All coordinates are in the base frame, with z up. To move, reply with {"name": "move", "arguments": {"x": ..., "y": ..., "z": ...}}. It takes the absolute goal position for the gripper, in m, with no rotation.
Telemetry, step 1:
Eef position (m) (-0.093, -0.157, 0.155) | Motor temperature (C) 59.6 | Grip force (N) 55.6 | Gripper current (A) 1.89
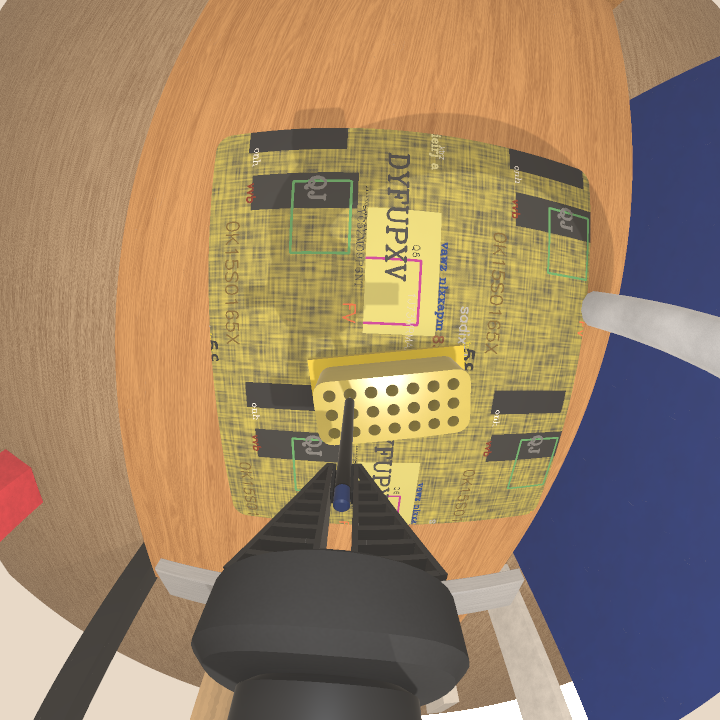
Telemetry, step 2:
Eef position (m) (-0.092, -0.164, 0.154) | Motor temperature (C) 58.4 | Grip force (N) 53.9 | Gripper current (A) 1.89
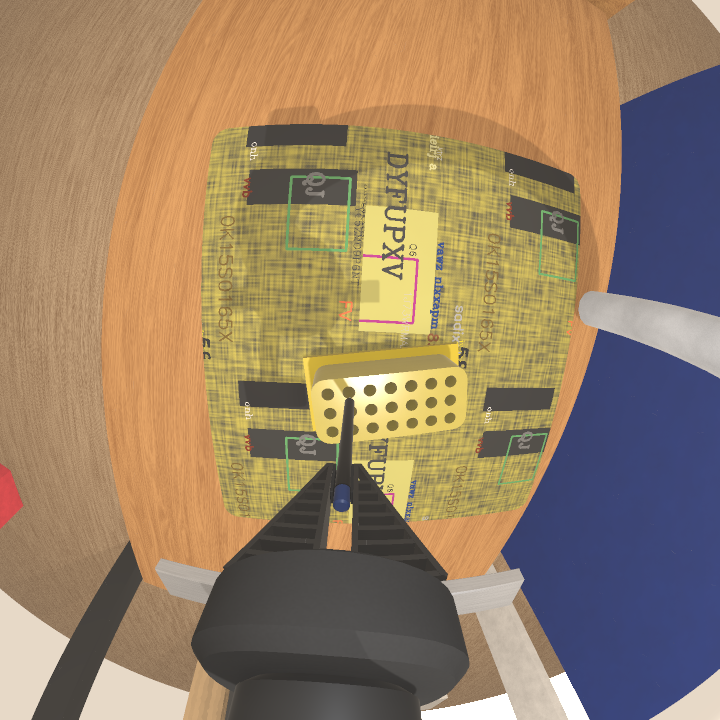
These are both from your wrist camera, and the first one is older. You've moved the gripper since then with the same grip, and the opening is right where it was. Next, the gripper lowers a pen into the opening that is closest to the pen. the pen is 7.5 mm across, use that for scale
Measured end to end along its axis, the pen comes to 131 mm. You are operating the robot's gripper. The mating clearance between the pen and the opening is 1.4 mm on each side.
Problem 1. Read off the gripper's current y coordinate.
-0.164 m
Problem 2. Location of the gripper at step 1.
(-0.093, -0.157, 0.155)
